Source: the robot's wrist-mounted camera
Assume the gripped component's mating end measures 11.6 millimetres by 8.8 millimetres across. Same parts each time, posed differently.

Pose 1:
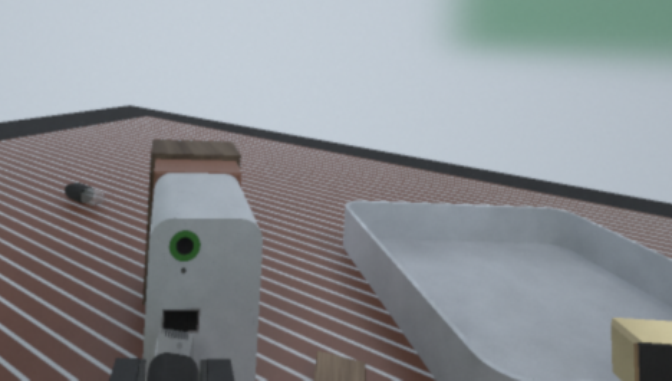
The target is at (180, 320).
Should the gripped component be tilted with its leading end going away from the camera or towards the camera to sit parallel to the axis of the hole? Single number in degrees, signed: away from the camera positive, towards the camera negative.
-1.3

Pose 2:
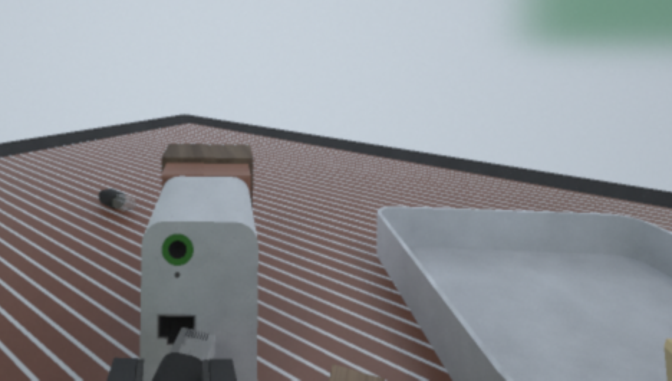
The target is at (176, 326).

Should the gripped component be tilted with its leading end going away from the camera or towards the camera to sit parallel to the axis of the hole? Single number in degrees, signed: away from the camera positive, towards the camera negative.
2.1

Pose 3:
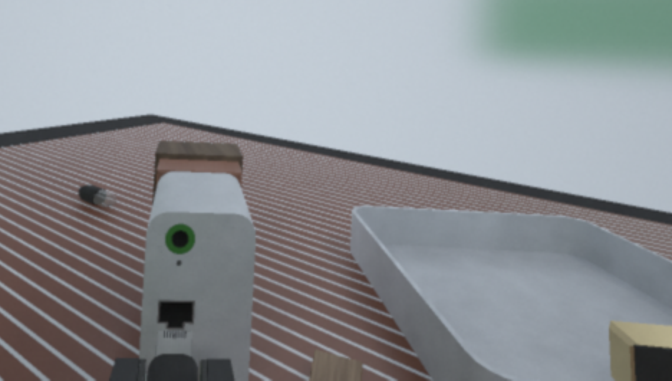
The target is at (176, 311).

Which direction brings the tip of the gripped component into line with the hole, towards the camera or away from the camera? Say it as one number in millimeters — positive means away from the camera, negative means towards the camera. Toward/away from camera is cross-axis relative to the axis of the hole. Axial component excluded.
0.0

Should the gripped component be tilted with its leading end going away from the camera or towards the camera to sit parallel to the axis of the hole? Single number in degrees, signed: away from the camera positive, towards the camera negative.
0.0

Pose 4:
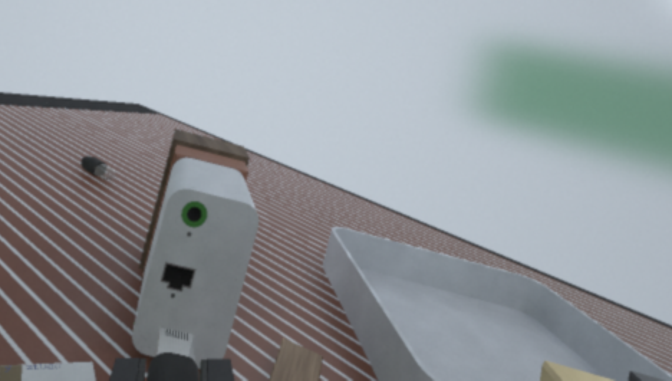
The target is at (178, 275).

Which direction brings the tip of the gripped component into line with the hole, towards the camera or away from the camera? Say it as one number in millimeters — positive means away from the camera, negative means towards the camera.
0.1

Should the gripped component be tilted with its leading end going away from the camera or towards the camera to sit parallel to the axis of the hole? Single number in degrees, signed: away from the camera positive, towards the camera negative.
-0.1

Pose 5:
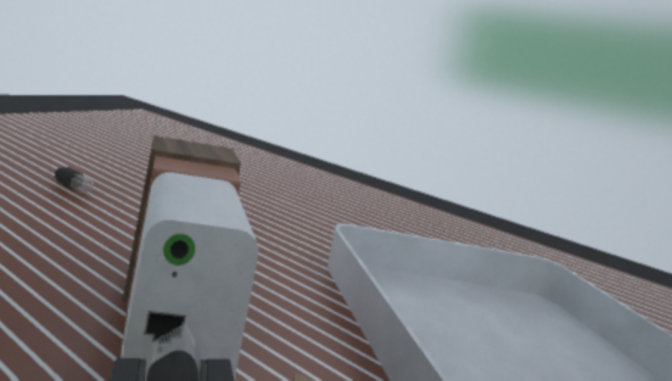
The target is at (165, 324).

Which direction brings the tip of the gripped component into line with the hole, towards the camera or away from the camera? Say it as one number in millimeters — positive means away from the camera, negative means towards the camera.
-0.5

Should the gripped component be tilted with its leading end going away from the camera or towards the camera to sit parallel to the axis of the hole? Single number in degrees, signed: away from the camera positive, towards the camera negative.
-1.7

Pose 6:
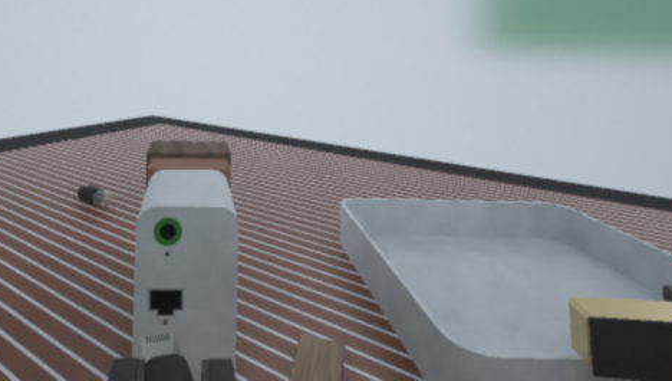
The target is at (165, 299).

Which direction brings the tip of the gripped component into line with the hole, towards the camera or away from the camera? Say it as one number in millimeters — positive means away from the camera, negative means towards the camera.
1.2

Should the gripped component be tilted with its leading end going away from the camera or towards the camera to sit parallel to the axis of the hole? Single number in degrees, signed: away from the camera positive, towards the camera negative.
-3.3

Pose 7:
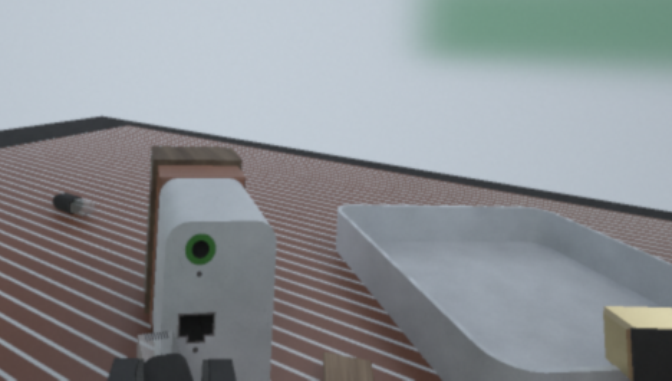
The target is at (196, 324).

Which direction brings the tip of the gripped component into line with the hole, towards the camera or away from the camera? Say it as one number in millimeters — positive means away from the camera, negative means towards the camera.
3.1

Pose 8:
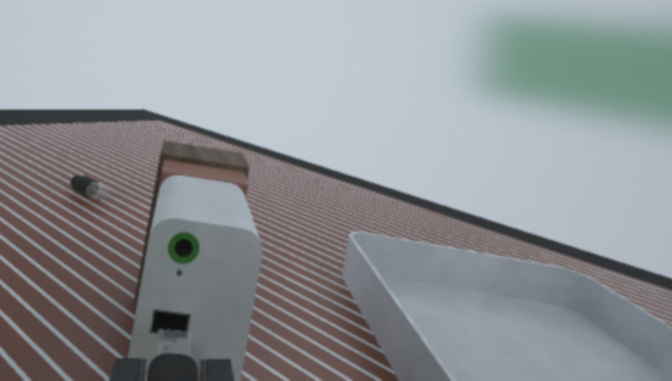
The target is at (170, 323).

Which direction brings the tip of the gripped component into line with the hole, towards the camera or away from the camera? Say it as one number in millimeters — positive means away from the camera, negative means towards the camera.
-0.2

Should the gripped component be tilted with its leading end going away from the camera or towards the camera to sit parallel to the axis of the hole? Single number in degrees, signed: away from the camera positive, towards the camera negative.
0.0
